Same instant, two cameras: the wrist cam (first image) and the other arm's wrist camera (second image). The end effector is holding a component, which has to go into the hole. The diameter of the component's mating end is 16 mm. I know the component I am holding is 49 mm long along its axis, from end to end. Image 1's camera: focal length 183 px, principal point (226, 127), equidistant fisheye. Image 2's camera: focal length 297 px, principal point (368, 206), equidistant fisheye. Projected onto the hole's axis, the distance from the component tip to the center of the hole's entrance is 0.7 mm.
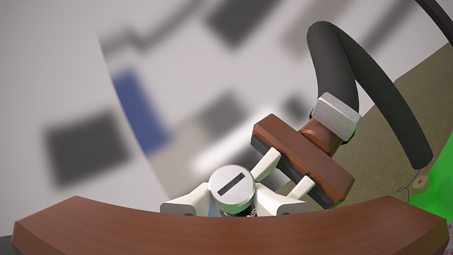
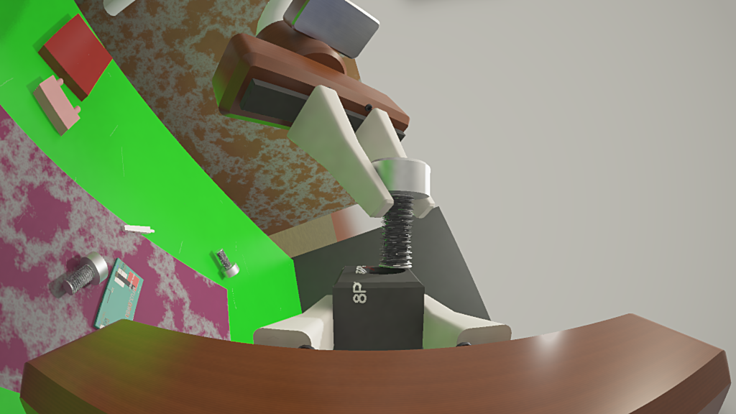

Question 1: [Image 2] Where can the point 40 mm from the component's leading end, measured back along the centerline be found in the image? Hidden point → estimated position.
(398, 183)
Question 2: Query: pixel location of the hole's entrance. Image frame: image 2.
(383, 270)
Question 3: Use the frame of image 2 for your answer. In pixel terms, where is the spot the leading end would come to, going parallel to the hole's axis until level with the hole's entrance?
(395, 268)
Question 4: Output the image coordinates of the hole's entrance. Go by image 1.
(242, 207)
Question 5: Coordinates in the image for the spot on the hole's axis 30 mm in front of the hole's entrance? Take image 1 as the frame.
(246, 195)
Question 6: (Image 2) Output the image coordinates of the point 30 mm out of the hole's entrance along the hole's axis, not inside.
(383, 204)
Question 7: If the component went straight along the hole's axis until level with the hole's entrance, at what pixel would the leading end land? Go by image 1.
(234, 206)
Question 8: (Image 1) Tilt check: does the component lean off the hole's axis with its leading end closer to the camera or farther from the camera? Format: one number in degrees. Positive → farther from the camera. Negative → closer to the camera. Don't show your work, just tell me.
1
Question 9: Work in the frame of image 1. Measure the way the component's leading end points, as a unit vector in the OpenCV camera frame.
[0.07, 0.65, 0.75]
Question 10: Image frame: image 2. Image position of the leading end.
(395, 267)
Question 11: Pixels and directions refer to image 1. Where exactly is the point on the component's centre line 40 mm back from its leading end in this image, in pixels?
(232, 189)
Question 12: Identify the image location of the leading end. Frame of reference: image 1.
(234, 205)
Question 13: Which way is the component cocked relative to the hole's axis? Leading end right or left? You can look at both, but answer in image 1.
right
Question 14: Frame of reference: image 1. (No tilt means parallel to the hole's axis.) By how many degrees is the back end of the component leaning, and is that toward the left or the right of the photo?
4°, toward the left.
